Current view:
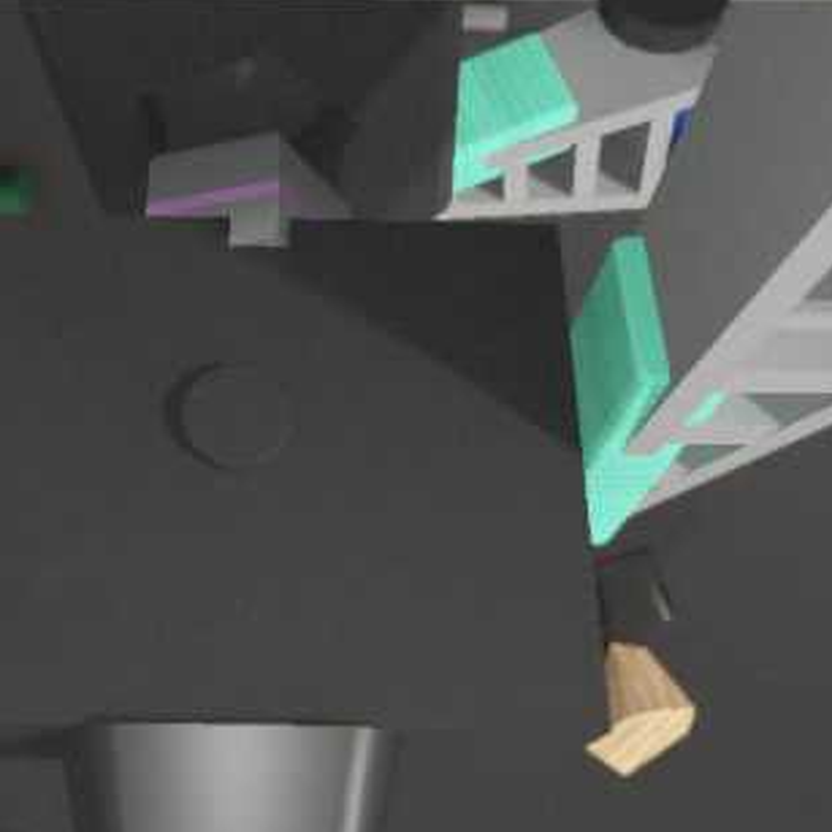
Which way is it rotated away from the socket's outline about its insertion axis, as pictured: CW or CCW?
CW

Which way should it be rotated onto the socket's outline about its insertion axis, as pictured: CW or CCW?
CCW

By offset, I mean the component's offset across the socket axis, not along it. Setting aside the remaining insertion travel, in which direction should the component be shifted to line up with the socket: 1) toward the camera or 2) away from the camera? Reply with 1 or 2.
1

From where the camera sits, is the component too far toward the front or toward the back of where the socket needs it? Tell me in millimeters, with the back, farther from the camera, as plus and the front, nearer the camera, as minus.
+2.2 mm

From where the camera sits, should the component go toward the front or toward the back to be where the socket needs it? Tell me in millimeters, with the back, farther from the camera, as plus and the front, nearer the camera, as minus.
-2.2 mm

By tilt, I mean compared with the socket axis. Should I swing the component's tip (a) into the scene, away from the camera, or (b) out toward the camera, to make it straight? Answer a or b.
a
